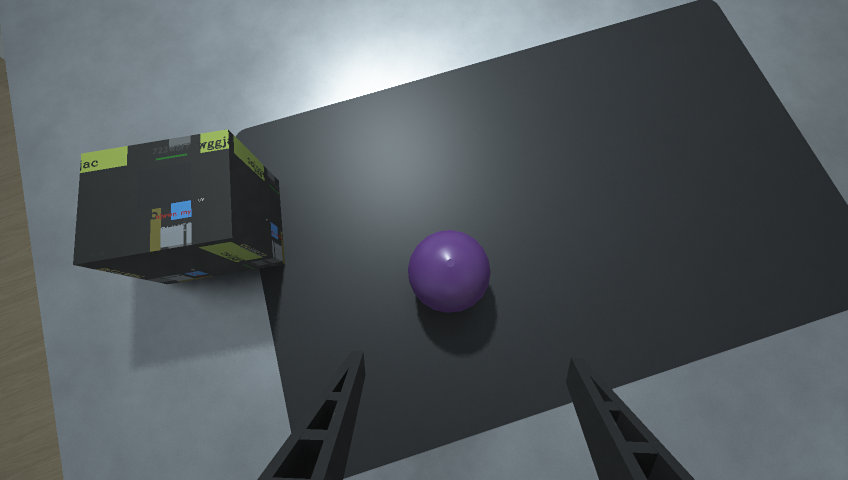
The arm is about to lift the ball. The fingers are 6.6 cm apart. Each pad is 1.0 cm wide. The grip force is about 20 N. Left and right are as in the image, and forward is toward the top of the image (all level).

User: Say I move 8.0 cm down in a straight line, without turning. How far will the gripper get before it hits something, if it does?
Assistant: All the way
